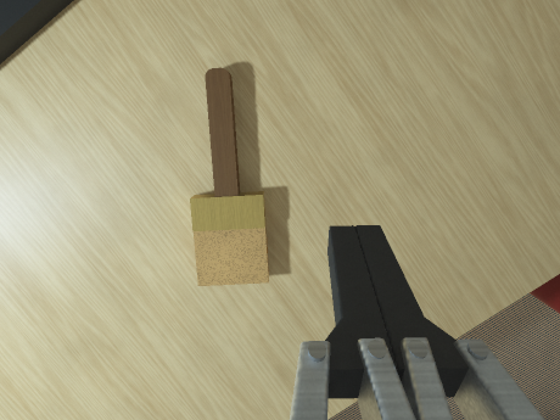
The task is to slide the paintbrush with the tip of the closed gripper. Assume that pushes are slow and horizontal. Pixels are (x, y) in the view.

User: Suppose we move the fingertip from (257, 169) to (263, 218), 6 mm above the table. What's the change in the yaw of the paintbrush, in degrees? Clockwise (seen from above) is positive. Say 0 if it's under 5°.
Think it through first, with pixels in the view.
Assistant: In the view, it goes mostly down.
The center of mass is at (228, 202).
The push's line passes right of the center of mass.
Pushing down, right of the center of mass, turns it clockwise.
Answer: 14
